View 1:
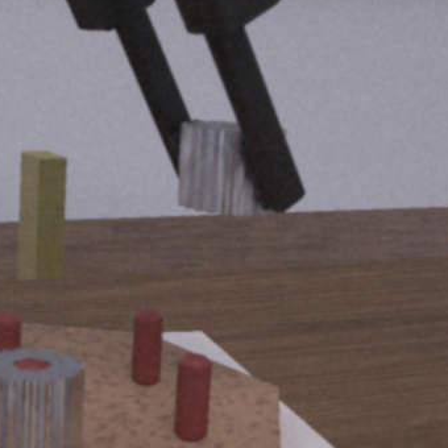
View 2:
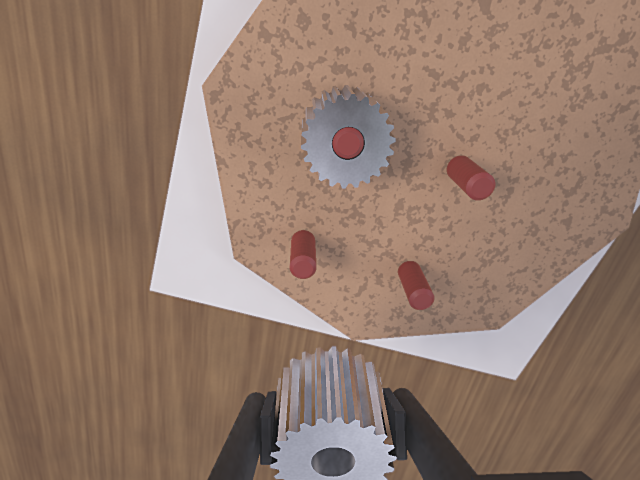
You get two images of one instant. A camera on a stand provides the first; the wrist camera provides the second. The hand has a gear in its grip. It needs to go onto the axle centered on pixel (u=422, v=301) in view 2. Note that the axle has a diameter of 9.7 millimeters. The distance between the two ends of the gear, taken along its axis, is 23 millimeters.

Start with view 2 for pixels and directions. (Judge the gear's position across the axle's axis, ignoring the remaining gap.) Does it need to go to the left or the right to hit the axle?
right

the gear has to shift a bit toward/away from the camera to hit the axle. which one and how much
away, 9.7 mm

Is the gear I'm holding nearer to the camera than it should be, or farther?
It's nearer than it should be.

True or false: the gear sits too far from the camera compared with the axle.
False
